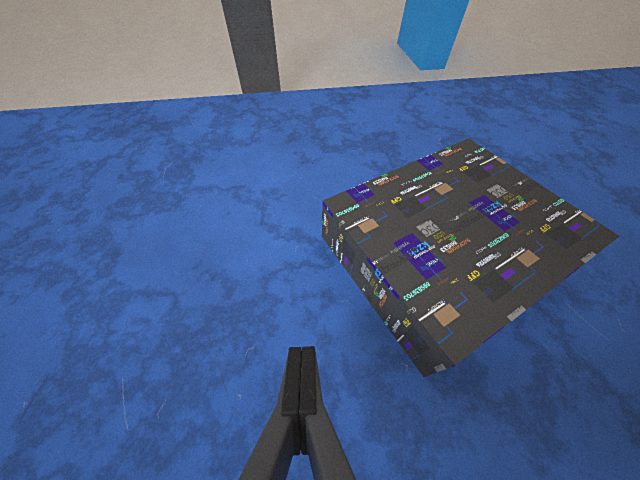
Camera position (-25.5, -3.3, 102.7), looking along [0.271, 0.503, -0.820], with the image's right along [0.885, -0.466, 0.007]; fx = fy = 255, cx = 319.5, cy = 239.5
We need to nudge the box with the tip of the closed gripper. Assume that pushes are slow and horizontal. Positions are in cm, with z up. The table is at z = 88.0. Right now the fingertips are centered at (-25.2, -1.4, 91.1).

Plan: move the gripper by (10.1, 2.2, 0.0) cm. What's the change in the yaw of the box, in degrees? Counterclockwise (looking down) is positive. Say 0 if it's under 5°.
0

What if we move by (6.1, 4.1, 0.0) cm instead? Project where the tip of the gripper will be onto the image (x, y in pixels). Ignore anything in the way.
(369, 237)

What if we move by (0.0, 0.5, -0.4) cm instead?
(298, 355)

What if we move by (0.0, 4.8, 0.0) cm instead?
(261, 273)

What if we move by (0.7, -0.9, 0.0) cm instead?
(327, 376)
